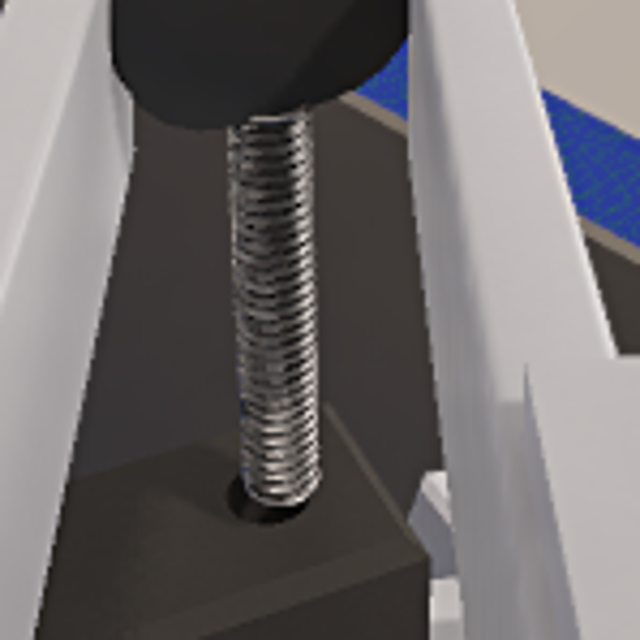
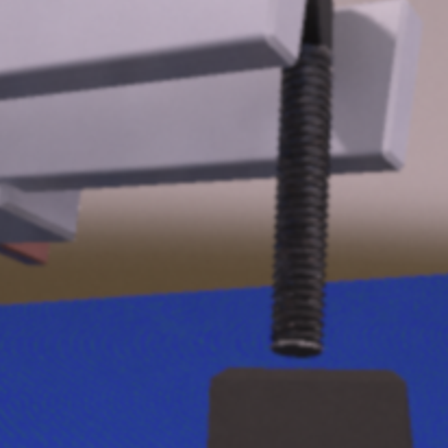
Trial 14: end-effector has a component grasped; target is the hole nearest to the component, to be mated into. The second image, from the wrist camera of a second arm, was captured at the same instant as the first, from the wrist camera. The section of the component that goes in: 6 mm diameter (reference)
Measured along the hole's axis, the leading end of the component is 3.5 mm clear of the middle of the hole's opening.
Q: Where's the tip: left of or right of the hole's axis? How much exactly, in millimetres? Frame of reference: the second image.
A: left, 2.8 mm
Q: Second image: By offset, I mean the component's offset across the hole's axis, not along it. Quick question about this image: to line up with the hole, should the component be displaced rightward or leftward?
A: It should be displaced rightward.
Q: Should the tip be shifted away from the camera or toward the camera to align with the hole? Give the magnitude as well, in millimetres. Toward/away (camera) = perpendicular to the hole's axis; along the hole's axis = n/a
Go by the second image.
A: toward, 0.3 mm
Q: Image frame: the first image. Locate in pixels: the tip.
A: x=281, y=481
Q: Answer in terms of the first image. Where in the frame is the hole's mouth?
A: x=268, y=494
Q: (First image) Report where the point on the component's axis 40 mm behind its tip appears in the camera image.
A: x=265, y=9
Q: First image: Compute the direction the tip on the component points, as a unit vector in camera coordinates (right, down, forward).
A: [0.01, 0.92, 0.38]
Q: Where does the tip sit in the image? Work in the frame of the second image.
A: x=296, y=351
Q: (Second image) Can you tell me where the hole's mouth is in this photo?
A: x=321, y=384
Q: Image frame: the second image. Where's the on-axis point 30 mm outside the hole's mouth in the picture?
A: x=330, y=113
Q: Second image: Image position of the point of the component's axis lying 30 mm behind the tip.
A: x=306, y=84
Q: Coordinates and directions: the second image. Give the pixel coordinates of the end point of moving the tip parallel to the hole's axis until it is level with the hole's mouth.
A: x=295, y=384
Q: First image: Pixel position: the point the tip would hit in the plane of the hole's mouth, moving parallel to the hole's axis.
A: x=282, y=517
